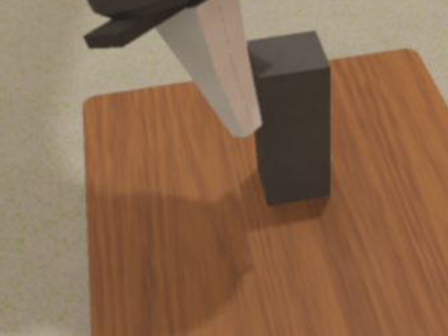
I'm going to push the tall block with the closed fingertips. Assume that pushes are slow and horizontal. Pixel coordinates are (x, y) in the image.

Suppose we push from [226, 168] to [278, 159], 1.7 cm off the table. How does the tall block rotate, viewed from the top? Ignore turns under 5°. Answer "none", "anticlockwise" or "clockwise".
none
